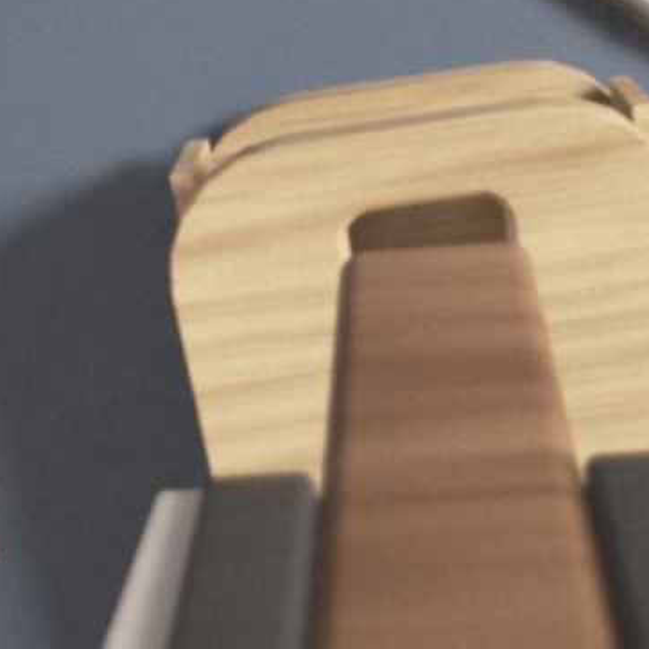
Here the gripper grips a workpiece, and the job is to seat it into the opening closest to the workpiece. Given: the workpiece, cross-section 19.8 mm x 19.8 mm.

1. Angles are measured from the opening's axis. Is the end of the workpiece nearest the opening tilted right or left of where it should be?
right
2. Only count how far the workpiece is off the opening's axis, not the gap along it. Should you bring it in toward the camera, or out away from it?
Out away from it
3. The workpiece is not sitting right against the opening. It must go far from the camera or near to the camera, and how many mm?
Far from the camera, by 10.7 mm.
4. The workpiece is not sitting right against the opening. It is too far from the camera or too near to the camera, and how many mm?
Too near to the camera, by 10.7 mm.
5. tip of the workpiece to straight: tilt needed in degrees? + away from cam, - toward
+5.3°
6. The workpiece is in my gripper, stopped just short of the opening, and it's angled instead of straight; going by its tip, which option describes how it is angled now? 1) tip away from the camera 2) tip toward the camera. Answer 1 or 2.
2
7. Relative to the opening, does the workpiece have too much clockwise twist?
Yes.
